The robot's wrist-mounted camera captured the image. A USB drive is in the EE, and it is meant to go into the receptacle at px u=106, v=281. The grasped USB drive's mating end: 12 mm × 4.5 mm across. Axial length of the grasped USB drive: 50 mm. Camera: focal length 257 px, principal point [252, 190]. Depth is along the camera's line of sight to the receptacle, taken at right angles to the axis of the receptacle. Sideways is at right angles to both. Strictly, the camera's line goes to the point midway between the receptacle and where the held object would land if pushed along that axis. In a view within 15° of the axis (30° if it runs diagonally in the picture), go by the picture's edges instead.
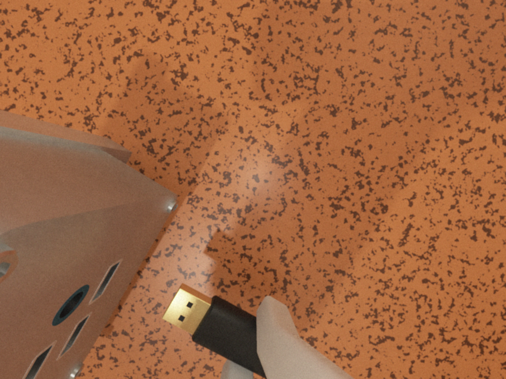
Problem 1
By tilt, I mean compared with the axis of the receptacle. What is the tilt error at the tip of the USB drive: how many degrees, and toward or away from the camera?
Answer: 4° toward the camera
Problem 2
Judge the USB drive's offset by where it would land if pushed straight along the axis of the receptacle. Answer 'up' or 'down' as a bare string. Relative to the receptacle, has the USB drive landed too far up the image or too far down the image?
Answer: up
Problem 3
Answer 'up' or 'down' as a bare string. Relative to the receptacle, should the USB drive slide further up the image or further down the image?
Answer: down
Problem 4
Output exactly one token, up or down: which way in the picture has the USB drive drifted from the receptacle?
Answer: up
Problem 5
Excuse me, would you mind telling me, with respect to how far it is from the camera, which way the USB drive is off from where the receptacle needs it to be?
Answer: Too far from the camera
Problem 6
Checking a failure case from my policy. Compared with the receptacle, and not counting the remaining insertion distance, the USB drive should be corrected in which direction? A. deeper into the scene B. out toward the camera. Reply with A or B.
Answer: B
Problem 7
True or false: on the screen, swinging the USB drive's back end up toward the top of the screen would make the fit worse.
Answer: True
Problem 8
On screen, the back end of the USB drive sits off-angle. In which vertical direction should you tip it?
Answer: Down
